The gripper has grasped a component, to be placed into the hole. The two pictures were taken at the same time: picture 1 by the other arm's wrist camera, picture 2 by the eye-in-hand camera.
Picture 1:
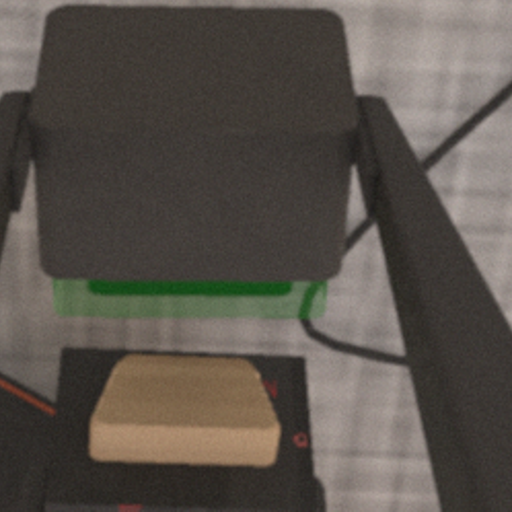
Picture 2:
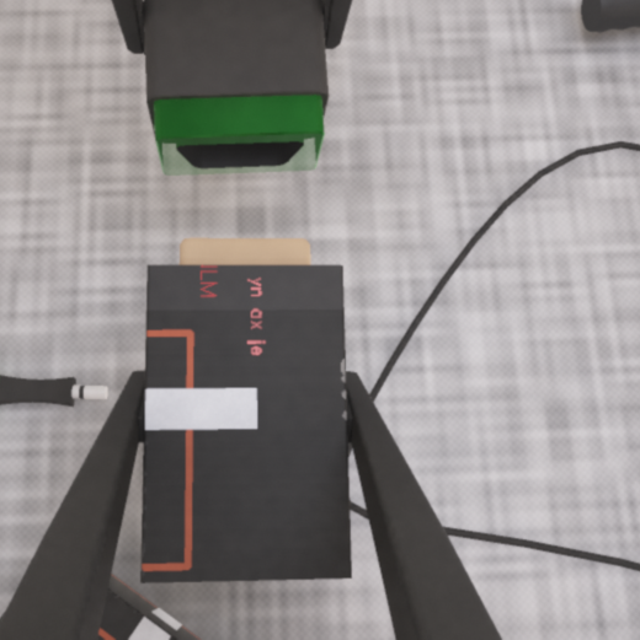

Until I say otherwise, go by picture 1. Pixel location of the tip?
[186, 390]
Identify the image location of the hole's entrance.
[190, 258]
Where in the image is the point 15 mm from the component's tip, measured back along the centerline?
[179, 459]
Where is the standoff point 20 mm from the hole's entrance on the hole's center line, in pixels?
[188, 359]
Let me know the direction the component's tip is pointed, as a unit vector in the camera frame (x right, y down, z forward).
[0.09, -0.83, -0.55]
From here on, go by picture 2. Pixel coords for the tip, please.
[244, 246]
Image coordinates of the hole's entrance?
[240, 155]
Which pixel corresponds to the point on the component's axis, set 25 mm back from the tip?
[245, 368]
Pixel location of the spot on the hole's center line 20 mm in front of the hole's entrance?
[245, 245]
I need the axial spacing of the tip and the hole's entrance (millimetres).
21.4
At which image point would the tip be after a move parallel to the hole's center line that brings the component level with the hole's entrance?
[239, 147]
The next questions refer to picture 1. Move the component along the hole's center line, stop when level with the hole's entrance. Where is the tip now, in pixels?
[189, 282]
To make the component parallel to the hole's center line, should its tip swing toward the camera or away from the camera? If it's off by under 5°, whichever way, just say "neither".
neither
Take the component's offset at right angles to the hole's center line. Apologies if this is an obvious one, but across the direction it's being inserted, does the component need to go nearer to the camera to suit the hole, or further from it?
further
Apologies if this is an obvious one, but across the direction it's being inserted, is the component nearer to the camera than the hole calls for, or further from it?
nearer
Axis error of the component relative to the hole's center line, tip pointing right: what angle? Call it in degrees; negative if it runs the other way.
3
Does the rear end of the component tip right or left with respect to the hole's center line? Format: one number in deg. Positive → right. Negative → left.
-3
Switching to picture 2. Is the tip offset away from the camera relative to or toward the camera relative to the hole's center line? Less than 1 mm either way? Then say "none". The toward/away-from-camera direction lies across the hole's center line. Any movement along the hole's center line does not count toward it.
Toward
